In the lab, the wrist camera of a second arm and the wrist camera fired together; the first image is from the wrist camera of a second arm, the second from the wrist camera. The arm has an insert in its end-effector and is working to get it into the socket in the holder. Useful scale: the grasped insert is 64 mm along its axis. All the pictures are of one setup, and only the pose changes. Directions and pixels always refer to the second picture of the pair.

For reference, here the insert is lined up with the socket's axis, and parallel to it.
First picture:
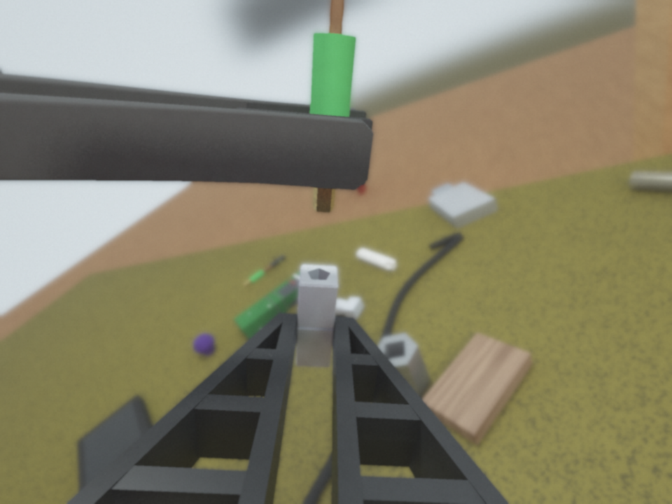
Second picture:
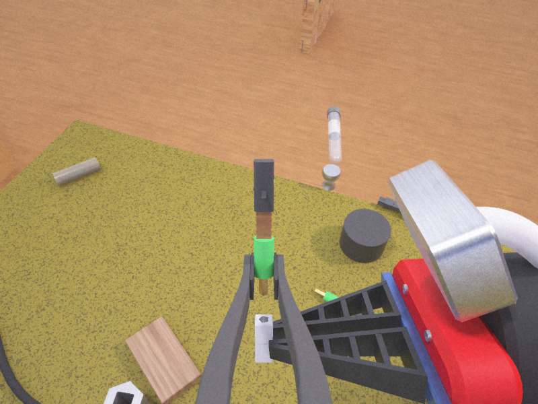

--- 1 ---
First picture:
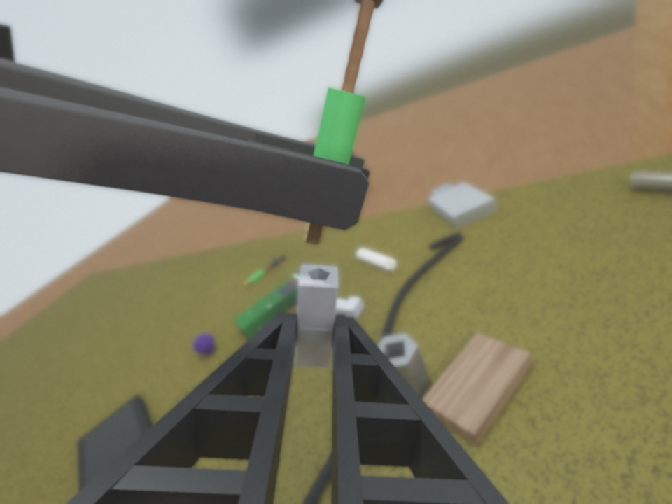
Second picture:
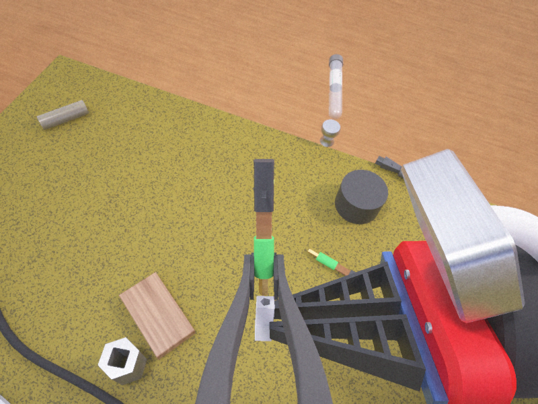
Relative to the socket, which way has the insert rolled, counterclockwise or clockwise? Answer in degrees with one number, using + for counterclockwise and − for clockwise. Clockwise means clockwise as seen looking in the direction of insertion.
-1

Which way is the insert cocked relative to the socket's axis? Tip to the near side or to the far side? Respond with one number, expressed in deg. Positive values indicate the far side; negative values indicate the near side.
-9

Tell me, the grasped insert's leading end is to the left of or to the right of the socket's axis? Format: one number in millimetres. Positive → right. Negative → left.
-1

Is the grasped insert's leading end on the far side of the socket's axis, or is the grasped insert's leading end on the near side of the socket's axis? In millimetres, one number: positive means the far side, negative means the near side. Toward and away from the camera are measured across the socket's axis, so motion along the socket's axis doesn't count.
-2
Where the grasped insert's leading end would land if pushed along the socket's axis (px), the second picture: (263, 304)
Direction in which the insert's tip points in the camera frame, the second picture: [0.00, 0.91, 0.40]

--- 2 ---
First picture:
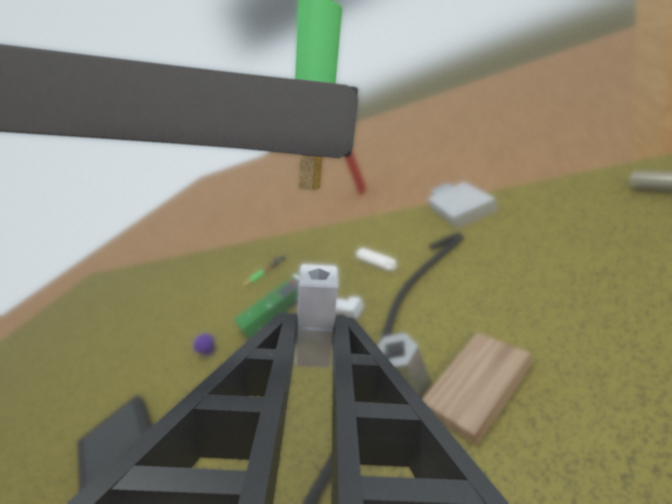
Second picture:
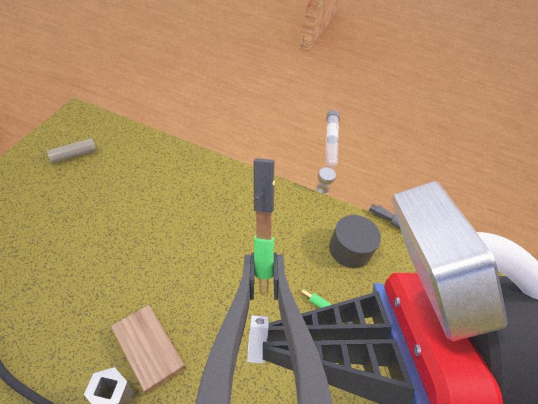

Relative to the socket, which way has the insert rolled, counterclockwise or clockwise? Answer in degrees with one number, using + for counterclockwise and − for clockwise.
-17

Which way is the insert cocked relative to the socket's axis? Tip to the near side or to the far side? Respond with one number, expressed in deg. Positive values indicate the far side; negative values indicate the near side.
-1

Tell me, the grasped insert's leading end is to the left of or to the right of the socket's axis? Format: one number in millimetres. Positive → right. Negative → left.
0

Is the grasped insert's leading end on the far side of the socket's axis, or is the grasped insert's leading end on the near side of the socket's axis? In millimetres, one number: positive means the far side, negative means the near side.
-3
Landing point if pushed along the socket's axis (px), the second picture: (260, 325)
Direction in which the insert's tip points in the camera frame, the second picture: [0.00, 0.91, 0.40]
